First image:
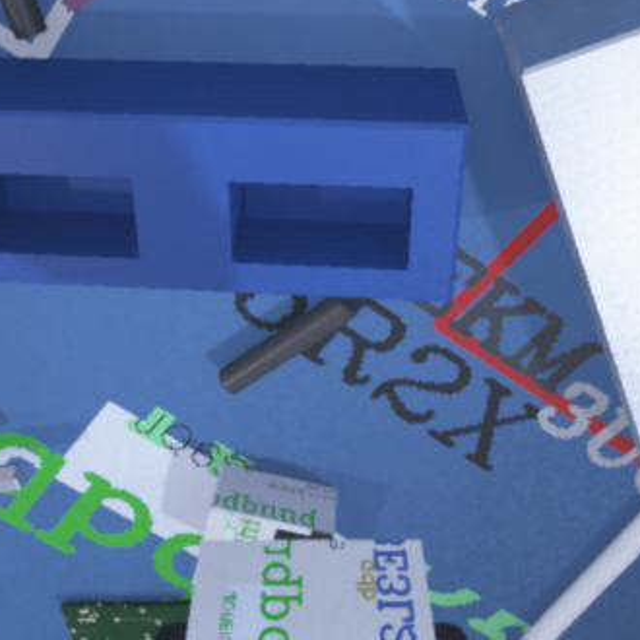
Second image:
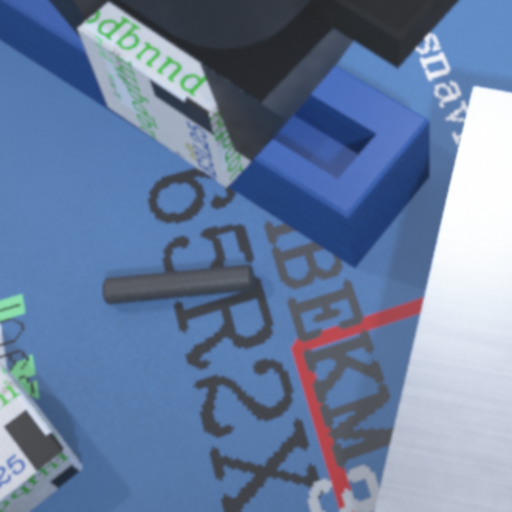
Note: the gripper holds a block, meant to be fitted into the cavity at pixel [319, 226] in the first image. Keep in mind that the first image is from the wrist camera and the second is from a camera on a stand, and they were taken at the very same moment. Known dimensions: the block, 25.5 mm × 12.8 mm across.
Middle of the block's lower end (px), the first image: [310, 574]
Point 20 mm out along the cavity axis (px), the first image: [308, 307]
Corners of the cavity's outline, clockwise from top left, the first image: [227, 181], [413, 188], [408, 270], [231, 263]
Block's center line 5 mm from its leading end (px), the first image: [310, 612]
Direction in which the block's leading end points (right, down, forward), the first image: [0.00, -0.44, 0.90]
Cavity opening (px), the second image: [307, 125]
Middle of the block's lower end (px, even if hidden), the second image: [193, 122]
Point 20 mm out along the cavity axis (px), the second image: [297, 69]
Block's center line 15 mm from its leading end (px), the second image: [180, 73]
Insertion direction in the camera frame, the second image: [-0.05, 0.51, 0.86]
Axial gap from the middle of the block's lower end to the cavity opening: 3.61 cm
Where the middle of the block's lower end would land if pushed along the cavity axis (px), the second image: [228, 222]
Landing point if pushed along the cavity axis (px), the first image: [328, 375]
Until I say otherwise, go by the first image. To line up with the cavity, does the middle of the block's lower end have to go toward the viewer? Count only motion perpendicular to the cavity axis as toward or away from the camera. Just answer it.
Yes
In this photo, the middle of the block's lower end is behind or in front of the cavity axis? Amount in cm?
2.70 cm behind
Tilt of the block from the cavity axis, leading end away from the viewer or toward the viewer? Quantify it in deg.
0.5° away
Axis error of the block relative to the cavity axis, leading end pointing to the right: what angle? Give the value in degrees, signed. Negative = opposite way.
-4.5
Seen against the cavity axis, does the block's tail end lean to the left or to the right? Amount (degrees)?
4.5° right
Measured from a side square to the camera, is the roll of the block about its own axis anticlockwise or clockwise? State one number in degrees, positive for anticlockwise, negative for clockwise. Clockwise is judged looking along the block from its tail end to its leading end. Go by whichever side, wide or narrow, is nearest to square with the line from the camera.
0.0
